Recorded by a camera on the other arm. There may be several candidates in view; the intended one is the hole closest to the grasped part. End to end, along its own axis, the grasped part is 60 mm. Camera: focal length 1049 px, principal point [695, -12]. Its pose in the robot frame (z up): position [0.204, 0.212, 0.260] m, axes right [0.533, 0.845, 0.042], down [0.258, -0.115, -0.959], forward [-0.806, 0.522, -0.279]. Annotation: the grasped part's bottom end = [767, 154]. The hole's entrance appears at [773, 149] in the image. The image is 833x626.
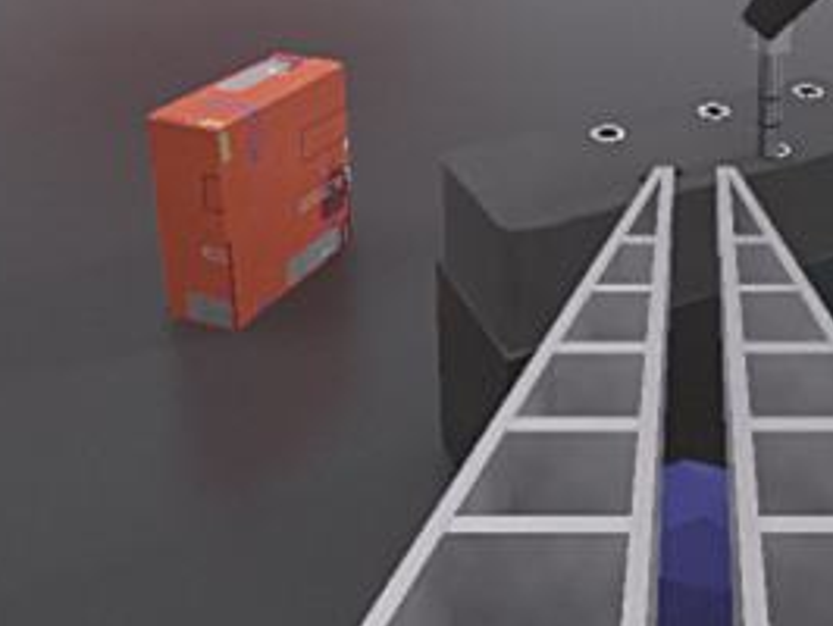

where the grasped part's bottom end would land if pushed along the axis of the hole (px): [767, 155]
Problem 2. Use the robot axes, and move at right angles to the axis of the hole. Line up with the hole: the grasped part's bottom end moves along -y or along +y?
+y
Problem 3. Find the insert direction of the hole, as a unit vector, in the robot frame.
[0.00, 0.00, -1.00]
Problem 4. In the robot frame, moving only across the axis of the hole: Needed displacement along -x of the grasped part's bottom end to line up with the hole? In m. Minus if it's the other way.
0.0024
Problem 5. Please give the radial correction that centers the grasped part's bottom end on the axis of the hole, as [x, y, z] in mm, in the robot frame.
[-2.4, 3.8, 0.0]
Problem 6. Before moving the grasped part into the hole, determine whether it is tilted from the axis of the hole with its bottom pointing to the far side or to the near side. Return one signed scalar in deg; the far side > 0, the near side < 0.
0
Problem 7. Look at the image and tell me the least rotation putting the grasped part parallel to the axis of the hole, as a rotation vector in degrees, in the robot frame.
[-1, 1, 0]
